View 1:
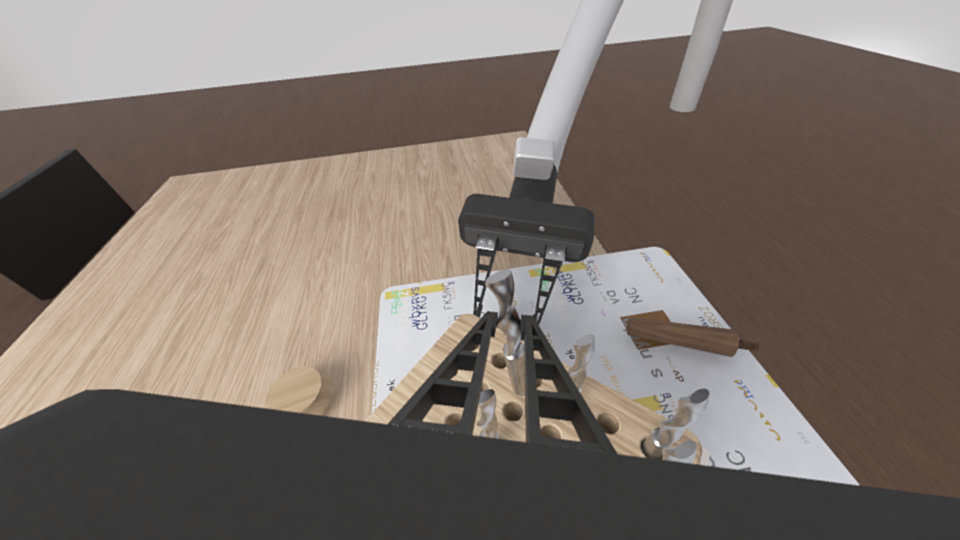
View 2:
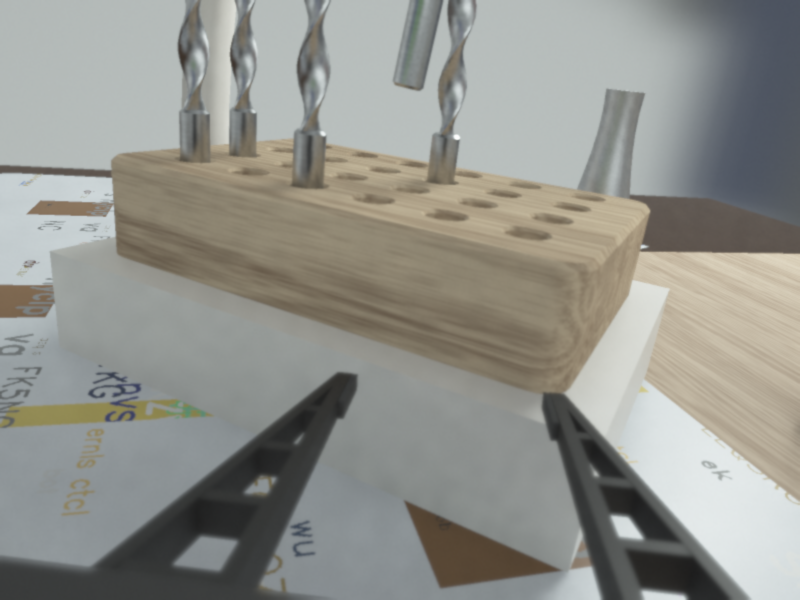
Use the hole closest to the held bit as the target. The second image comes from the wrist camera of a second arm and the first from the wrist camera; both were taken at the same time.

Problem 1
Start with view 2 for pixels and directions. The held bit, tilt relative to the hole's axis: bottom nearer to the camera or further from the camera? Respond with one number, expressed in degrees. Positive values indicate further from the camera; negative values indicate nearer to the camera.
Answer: -1
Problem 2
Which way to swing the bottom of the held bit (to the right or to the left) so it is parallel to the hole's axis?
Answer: Right
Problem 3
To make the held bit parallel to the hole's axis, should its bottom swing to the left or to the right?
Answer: Right
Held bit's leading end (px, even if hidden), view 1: [521, 387]
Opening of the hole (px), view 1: [513, 410]
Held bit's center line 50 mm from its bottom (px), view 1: [510, 332]
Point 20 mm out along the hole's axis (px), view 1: [513, 395]
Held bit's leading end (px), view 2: [407, 88]
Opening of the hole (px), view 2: [410, 189]
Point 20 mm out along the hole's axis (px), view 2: [416, 127]
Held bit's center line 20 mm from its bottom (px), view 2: [422, 20]
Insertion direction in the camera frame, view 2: [-0.10, 0.93, 0.36]
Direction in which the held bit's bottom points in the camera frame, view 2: [-0.22, 0.91, 0.34]
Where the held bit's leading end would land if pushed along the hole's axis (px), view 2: [397, 187]
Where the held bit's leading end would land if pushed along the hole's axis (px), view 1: [520, 412]
